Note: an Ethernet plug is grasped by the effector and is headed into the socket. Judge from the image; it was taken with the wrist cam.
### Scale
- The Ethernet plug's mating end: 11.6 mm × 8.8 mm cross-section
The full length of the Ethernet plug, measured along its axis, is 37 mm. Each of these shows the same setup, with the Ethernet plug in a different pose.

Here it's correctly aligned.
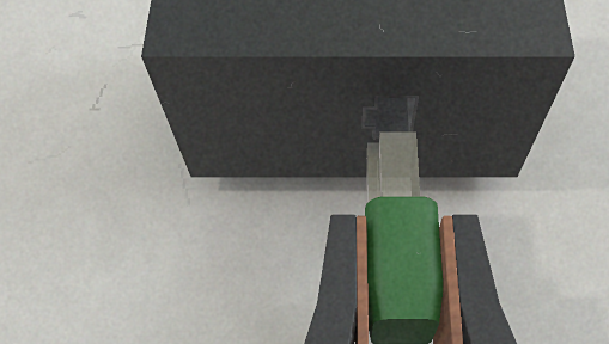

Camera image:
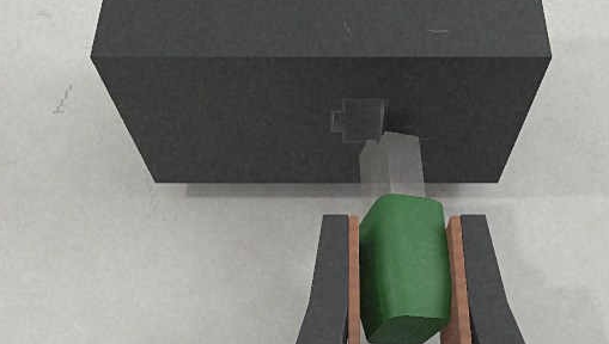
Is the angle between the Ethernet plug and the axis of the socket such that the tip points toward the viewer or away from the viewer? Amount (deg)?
Away, 1.5°

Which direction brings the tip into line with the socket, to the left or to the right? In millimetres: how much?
Left, 4.8 mm

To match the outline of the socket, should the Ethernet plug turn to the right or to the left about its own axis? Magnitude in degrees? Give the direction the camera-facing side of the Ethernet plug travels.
Left, 17.5°

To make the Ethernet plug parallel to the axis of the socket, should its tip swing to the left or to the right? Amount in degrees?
Right, 2.3°
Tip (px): (390, 151)
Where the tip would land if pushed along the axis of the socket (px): (390, 139)
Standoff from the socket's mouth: 2.7 mm

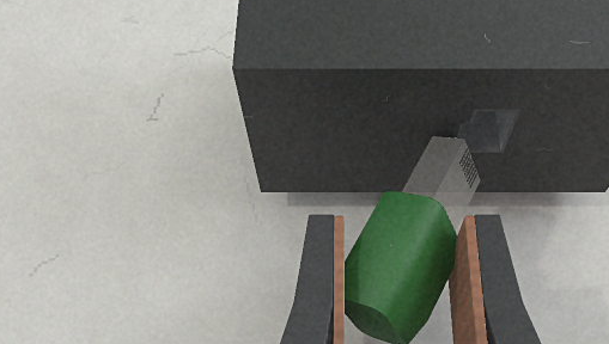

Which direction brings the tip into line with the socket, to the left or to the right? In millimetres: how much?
Right, 6.2 mm

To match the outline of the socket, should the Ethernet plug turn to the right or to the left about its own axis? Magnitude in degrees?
Right, 27.0°

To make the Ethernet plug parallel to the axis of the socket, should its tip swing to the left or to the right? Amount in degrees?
Left, 27.1°
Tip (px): (457, 157)
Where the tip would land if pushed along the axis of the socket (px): (456, 145)
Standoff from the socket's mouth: 2.8 mm

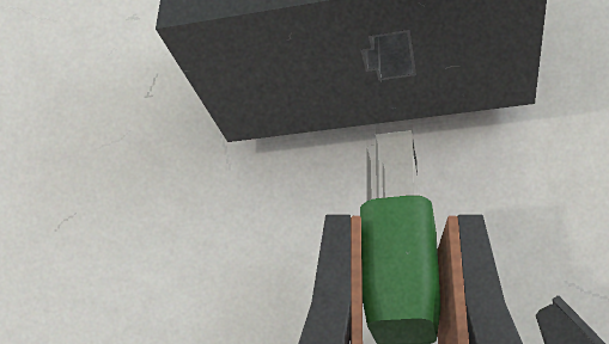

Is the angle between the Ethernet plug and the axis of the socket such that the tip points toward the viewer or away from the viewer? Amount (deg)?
0.0°

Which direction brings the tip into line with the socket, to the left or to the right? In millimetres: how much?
0.0 mm

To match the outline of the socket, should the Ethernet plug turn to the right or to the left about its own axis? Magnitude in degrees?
0.0°

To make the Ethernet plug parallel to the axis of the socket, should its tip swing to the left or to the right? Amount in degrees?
Left, 0.5°
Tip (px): (397, 149)
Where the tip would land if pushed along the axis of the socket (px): (393, 56)
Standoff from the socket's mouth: 23.0 mm

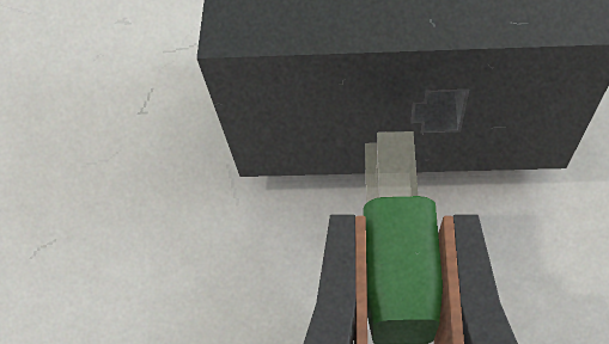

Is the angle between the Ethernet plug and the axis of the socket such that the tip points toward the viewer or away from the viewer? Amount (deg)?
Toward, 0.6°

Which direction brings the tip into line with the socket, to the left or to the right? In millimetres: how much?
Right, 10.1 mm

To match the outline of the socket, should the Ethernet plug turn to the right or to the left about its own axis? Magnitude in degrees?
Left, 0.8°

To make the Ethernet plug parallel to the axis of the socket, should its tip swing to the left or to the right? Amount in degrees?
Right, 0.8°
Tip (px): (393, 149)
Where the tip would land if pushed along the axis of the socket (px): (392, 112)
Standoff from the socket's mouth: 8.6 mm

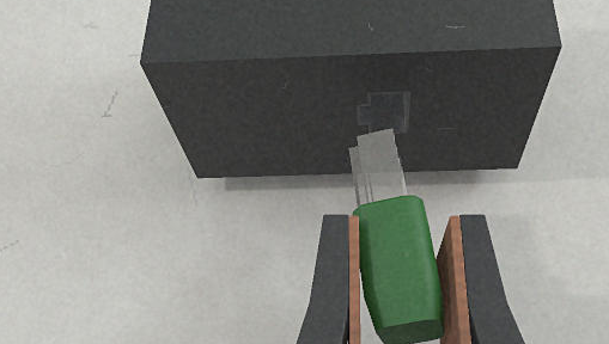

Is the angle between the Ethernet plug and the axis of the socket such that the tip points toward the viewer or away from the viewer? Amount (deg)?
Toward, 3.1°

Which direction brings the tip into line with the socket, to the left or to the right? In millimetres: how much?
Right, 2.0 mm

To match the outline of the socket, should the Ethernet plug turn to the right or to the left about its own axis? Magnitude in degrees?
Right, 9.8°

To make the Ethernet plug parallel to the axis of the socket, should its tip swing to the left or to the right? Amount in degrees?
Right, 6.8°
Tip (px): (379, 147)
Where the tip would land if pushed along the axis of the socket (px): (378, 105)
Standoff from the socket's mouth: 9.9 mm

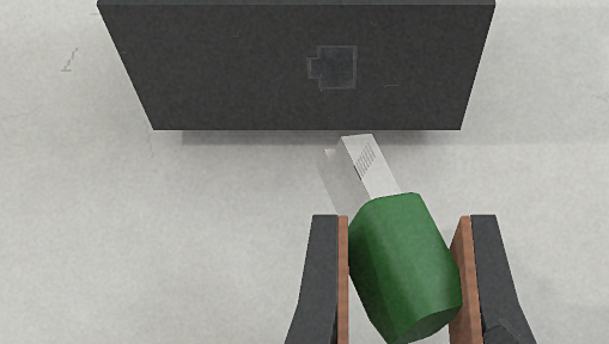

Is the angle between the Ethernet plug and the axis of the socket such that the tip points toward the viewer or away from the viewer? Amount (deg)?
Toward, 1.9°

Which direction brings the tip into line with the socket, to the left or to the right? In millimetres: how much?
Left, 1.6 mm

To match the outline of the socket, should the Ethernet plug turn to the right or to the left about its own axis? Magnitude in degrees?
Left, 21.4°

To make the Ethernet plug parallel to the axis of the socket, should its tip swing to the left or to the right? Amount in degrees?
Right, 22.2°
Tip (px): (344, 154)
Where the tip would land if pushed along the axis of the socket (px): (344, 55)
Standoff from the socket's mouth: 24.1 mm

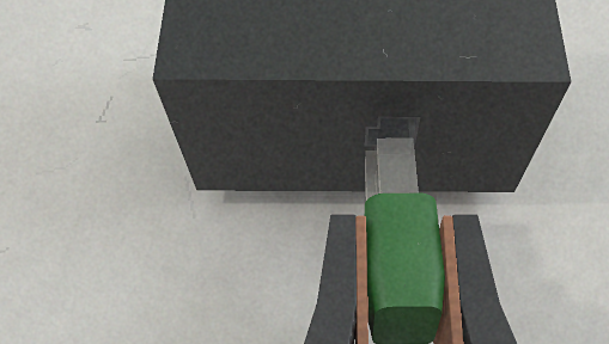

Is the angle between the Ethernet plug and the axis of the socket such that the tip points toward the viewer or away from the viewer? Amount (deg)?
Away, 8.4°

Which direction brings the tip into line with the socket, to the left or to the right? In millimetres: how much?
Right, 0.8 mm

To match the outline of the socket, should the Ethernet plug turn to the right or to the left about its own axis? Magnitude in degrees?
Right, 0.6°

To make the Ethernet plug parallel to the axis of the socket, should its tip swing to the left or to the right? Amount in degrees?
Right, 1.5°
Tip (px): (393, 158)
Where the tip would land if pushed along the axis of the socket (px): (392, 130)
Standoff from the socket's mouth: 6.5 mm
